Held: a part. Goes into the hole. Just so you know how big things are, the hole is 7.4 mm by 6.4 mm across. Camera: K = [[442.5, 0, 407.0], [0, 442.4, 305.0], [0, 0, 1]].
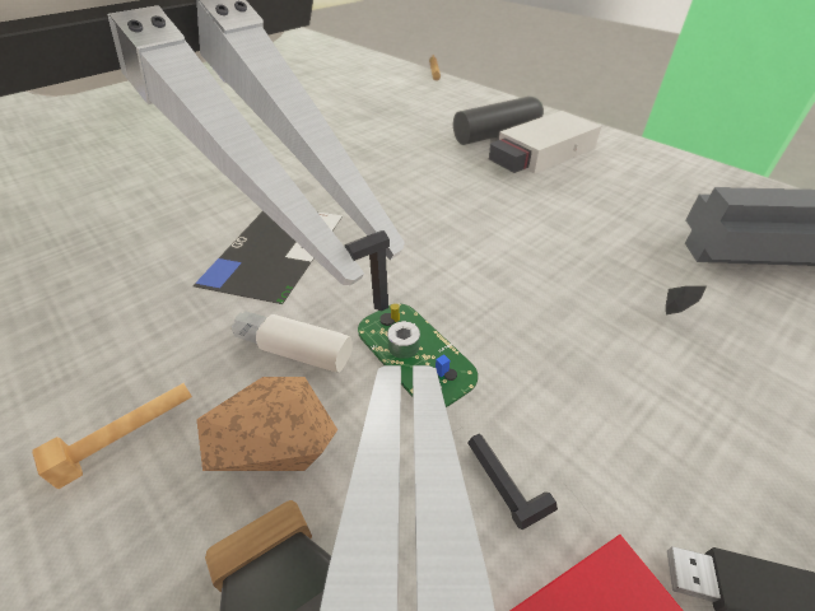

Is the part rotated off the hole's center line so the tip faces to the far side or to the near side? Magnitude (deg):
0 deg
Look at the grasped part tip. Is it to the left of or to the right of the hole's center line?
left
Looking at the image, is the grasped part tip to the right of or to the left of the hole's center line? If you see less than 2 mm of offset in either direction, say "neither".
left
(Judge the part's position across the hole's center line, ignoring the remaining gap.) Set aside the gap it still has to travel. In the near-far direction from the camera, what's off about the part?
It's too near the camera.
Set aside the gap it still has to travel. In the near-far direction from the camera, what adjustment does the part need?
Move it farther from the camera.
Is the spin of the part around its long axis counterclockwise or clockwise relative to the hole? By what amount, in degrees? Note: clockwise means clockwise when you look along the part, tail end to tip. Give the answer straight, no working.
clockwise, 3 deg
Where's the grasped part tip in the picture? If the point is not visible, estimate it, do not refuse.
(381, 306)
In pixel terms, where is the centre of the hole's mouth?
(403, 332)
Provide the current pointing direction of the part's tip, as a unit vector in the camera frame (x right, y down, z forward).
[0.01, 0.71, 0.70]
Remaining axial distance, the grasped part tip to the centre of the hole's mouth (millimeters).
22.6 mm
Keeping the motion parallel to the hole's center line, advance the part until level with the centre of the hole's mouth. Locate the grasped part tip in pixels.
(383, 342)
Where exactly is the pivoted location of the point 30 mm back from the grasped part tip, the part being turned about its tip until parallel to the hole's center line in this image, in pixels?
(377, 247)
